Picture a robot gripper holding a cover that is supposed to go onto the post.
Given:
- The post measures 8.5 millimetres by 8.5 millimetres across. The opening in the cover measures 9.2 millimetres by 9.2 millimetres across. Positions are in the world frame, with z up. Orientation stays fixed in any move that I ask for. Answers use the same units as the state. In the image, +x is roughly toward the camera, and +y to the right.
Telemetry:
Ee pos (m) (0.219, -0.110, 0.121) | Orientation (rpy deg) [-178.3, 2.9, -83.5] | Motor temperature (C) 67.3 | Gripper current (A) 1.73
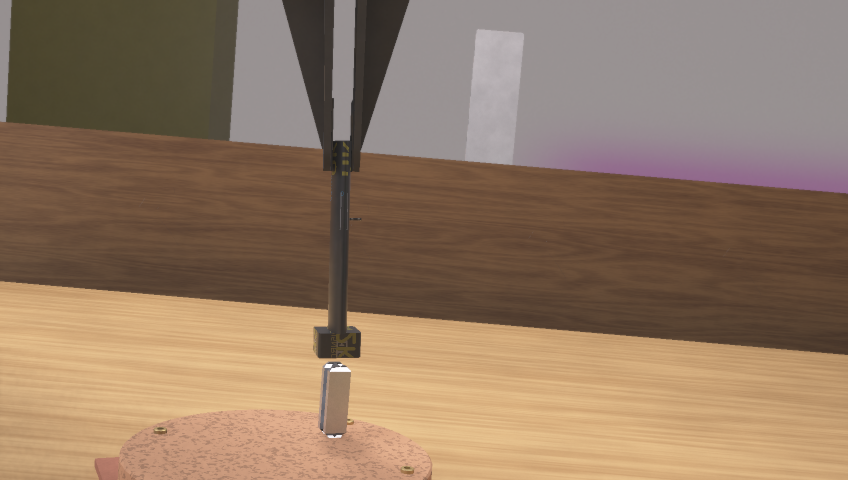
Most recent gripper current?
1.73 A

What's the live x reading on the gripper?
0.219 m
